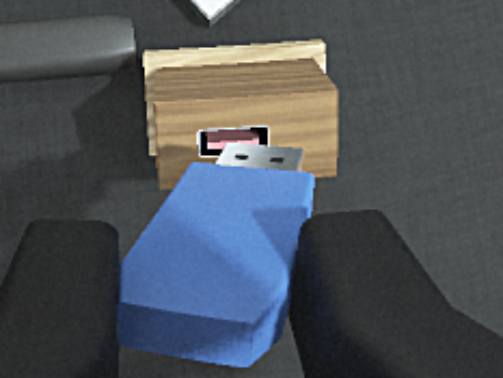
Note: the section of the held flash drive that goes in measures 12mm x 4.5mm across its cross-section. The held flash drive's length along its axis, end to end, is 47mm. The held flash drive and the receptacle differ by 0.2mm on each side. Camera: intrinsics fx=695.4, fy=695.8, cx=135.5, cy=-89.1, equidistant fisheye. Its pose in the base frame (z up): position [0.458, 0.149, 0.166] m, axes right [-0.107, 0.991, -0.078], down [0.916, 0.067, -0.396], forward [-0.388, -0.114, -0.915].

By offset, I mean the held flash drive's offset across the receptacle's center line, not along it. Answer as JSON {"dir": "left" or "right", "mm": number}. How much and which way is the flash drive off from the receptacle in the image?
{"dir": "right", "mm": 4.3}

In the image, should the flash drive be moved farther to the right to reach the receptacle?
No

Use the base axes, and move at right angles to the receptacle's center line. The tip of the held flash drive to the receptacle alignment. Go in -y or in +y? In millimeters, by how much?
-y, 2.8 mm

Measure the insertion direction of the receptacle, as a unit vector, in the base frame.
[-0.43, -0.06, -0.90]

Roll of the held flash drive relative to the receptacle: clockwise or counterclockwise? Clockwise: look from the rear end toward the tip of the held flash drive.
Clockwise

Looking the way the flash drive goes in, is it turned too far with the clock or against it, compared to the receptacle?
With it

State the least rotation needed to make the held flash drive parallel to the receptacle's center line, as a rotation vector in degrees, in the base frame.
[-14, -2, 7]

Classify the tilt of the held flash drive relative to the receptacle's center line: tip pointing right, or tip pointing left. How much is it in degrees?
Right, 15.4°

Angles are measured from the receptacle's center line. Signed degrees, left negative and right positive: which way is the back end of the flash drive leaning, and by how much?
-15.4°

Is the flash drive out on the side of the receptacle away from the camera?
No

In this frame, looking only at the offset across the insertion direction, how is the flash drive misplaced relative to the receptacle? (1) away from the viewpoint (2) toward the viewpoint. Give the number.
2

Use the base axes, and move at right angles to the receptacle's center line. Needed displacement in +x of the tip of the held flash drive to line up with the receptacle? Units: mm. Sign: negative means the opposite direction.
+4.4

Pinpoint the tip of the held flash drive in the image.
(264,157)

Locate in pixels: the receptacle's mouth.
(233,141)

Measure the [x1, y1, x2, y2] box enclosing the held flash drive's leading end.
[226, 141, 303, 174]

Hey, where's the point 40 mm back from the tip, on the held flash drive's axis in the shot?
(201,299)

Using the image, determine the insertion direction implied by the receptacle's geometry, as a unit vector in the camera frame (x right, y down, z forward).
[0.06, -0.04, 1.00]

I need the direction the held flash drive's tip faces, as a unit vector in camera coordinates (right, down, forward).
[0.33, -0.05, 0.94]

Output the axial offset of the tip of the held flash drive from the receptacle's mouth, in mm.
19.2 mm

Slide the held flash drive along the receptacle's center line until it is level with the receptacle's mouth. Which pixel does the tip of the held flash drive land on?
(251,118)
